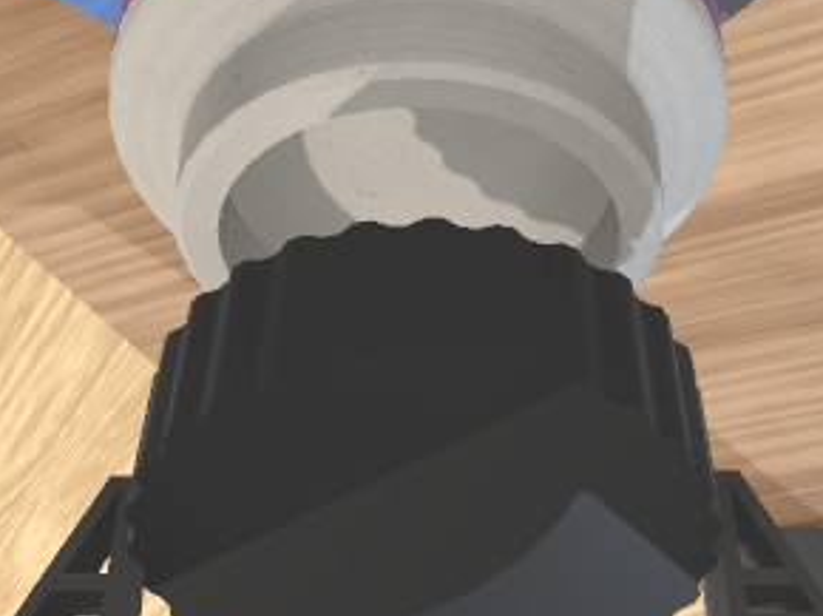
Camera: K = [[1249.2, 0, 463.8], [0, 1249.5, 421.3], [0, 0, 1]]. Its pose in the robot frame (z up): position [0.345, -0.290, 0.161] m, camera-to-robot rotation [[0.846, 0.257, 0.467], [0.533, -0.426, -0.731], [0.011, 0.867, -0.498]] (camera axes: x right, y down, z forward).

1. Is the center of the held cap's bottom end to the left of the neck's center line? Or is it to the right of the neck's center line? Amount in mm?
right, 0.9 mm

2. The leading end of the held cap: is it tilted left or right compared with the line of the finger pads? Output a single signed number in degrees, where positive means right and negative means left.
0

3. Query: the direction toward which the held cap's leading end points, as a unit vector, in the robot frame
[0.11, -0.15, -0.98]

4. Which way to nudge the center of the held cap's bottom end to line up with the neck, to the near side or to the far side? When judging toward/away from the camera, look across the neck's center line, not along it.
near side

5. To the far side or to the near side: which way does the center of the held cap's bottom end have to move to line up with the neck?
near side

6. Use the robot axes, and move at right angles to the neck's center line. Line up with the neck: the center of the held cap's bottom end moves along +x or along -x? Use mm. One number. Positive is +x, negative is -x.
-5.2

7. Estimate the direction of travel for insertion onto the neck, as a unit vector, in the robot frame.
[0.00, 0.00, -1.00]

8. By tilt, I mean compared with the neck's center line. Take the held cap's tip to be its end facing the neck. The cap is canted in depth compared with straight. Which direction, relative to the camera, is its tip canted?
Away from the camera

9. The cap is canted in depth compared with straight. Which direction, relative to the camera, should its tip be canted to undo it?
Toward the camera
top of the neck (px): [420, 250]
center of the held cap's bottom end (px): [427, 427]
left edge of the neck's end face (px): [185, 247]
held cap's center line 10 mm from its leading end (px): [426, 501]
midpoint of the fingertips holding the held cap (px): [426, 486]
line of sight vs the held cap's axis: 50°
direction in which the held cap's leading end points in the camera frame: [0.00, -0.76, 0.65]
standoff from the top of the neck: 17.2 mm
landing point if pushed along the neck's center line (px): [428, 297]
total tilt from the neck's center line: 11°
